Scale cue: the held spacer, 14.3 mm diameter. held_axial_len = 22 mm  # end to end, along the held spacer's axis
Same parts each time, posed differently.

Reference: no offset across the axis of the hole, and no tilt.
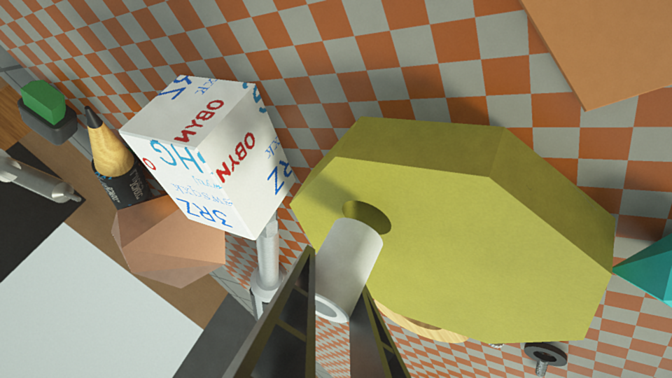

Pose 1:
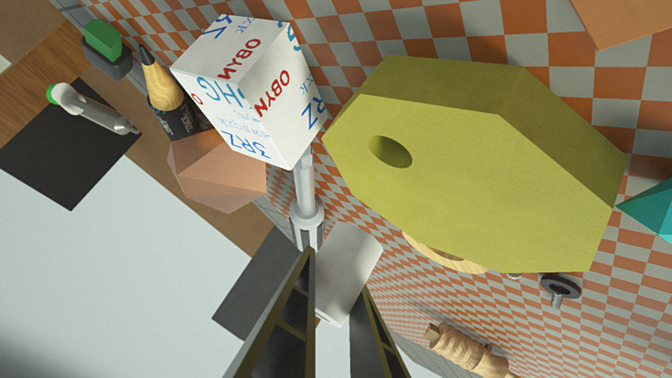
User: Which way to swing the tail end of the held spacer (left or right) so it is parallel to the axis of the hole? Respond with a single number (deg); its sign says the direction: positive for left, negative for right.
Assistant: 0
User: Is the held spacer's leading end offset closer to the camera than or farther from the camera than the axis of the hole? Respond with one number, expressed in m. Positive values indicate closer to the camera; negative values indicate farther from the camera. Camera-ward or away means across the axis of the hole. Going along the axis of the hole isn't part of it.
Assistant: +0.0038
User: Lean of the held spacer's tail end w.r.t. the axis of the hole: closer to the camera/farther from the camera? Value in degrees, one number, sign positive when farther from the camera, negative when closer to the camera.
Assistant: 0
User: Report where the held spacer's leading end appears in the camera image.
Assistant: (358, 237)

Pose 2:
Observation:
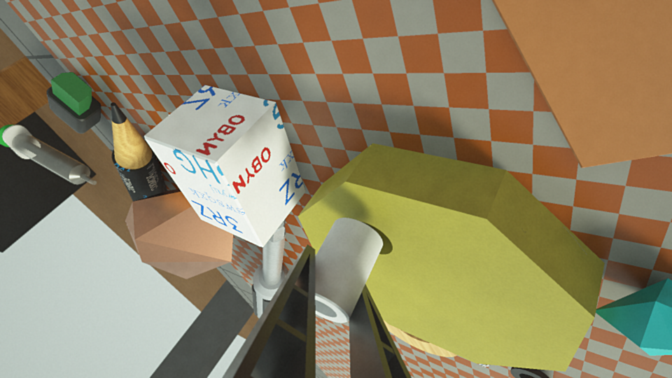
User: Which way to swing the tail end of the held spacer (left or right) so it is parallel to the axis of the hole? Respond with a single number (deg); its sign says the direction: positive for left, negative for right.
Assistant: +4
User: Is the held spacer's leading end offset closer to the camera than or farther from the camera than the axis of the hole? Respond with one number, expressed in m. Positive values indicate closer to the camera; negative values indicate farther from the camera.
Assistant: +0.0080
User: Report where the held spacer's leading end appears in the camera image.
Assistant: (357, 234)

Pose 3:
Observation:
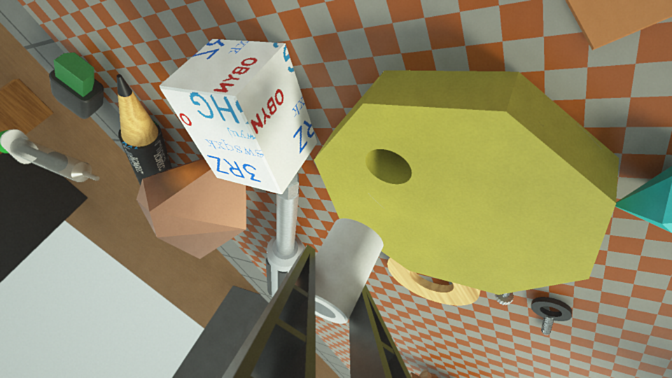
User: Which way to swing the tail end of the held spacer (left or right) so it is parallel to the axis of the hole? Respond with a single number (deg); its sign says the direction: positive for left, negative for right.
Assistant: -1
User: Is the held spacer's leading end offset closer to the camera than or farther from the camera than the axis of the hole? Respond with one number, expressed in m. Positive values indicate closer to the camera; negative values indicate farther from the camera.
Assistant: -0.0010
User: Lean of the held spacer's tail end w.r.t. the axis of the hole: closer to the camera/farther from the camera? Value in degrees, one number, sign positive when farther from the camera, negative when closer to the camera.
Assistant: +1
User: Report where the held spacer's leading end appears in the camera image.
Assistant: (358, 235)

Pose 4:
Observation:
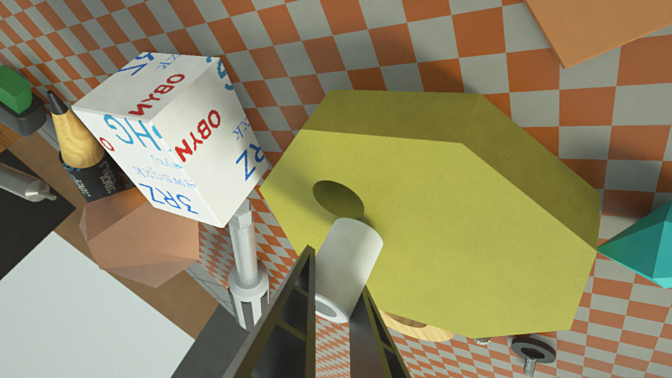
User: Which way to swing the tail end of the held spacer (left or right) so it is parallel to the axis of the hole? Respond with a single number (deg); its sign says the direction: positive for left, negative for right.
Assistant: 0
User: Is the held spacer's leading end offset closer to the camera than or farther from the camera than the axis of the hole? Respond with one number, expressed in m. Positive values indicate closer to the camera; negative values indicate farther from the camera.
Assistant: -0.0068
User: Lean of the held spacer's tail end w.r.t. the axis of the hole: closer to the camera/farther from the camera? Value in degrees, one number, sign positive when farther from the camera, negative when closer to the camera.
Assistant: +2
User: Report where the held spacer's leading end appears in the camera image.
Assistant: (357, 234)

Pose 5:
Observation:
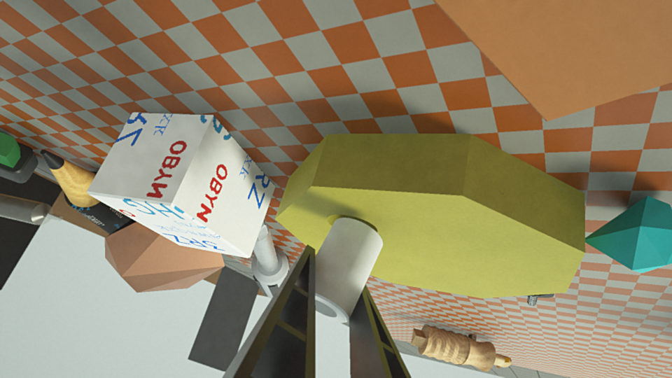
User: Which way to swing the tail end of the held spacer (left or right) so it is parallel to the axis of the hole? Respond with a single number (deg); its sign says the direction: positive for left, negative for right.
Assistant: -12
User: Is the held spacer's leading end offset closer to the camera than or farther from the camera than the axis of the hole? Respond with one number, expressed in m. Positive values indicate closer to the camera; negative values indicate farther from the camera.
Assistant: +0.0050
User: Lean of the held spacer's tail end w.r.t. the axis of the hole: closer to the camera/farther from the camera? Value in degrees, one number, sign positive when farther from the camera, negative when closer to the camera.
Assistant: -10
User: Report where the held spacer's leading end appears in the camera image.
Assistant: (357, 234)

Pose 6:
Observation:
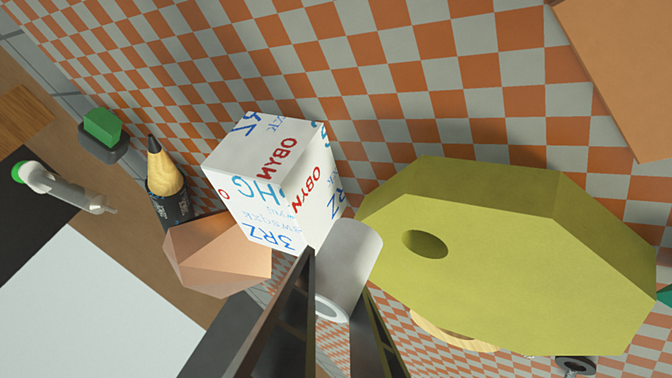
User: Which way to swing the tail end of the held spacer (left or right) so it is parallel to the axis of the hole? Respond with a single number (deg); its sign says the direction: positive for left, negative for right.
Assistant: 0
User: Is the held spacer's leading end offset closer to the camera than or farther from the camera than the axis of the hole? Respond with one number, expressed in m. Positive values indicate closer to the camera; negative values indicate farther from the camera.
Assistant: +0.0128
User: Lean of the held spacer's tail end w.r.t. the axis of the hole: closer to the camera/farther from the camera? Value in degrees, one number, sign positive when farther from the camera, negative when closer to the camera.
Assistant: 0
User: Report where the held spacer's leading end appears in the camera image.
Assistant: (357, 234)

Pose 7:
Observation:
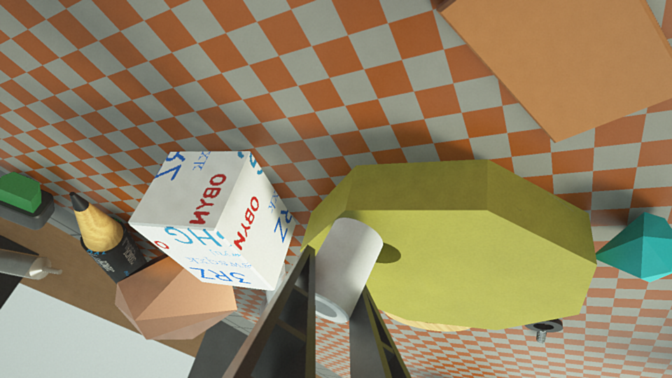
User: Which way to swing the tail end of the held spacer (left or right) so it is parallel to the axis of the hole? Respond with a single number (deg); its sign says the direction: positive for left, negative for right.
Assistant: -13
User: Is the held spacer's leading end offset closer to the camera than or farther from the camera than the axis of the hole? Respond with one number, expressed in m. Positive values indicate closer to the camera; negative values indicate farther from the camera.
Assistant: +0.0149
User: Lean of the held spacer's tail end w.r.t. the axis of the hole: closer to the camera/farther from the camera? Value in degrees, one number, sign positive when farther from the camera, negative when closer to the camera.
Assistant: -1
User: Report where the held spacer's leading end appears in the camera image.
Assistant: (357, 234)
